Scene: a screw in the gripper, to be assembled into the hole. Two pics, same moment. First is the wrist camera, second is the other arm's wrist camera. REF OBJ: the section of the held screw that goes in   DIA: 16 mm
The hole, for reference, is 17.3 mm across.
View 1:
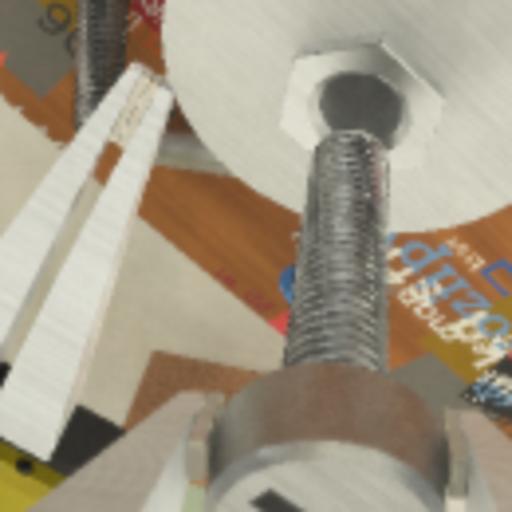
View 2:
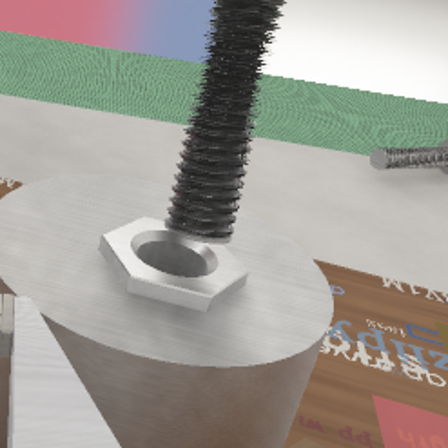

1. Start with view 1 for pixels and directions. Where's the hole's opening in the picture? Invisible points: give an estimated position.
(359, 114)

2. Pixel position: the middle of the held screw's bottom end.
(350, 162)

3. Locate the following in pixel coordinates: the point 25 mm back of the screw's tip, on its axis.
(345, 229)

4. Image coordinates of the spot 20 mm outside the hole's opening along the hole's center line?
(340, 176)

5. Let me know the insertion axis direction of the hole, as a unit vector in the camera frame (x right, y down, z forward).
[0.14, -0.64, 0.75]

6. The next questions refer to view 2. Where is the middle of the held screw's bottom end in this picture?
(197, 233)

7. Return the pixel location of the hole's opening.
(174, 252)

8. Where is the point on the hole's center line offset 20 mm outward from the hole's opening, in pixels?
(193, 177)

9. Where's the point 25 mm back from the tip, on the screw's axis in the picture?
(220, 126)

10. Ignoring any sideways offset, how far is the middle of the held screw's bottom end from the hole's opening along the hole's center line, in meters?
0.0085 m

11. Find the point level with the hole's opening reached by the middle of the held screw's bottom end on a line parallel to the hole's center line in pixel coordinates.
(188, 264)

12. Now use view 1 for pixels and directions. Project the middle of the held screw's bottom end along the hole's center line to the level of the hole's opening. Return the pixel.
(357, 136)

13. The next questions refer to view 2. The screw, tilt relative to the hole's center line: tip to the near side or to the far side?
near side

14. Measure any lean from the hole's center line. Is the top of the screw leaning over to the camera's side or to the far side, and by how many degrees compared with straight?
To the far side, 13 degrees.

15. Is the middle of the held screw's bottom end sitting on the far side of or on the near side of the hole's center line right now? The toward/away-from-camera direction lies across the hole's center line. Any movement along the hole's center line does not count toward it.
near side

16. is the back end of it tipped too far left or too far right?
left

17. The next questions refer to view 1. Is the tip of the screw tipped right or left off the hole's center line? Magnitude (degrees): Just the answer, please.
5 degrees left

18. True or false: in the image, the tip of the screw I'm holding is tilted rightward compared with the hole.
False

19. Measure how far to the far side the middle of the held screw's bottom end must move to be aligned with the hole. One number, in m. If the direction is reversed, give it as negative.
-0.0056

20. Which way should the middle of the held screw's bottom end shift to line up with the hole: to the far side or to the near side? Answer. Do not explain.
near side
